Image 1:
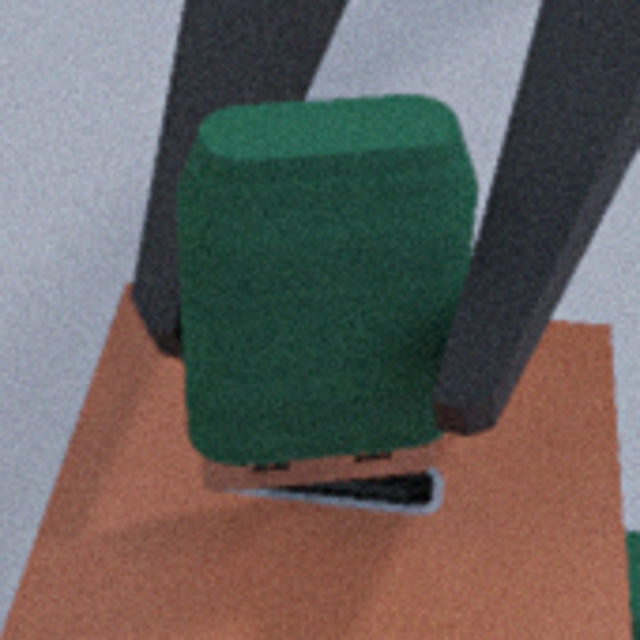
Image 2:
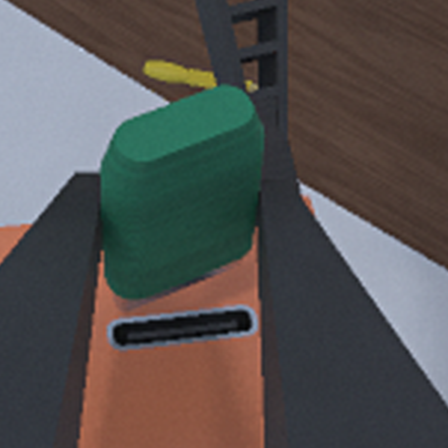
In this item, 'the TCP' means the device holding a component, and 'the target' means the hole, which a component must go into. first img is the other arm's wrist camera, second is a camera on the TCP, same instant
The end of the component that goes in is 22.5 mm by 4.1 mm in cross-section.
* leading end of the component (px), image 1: (317,467)
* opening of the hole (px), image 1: (321,477)
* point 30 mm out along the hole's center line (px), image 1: (318,263)
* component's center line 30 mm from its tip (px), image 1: (326,219)
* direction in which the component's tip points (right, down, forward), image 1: [0.01, 0.82, 0.57]
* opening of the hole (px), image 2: (182,327)
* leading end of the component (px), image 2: (178,279)
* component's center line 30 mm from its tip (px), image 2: (182,164)
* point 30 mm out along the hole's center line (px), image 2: (190,206)
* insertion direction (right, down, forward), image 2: [-0.03, 0.81, 0.58]
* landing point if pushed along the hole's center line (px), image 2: (176,306)
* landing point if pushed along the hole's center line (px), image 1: (318,513)
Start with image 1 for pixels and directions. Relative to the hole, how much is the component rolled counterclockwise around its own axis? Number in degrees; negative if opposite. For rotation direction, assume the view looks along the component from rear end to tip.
+18
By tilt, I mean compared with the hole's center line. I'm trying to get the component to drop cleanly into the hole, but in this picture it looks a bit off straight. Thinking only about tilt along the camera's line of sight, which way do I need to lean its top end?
Toward the camera
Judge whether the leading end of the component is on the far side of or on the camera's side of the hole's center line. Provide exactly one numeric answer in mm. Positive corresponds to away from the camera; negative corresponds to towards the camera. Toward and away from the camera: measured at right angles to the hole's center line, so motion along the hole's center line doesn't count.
-4.5
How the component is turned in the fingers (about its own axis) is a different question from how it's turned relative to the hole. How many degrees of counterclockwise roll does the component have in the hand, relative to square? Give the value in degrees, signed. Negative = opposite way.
+29
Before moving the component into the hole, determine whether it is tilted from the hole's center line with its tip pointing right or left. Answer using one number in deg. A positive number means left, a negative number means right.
+2
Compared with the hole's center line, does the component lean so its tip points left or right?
left
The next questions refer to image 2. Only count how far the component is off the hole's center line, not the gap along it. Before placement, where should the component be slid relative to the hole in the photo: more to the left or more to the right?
It should be slid more to the right.
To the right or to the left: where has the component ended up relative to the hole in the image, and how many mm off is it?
To the left, 1.2 mm
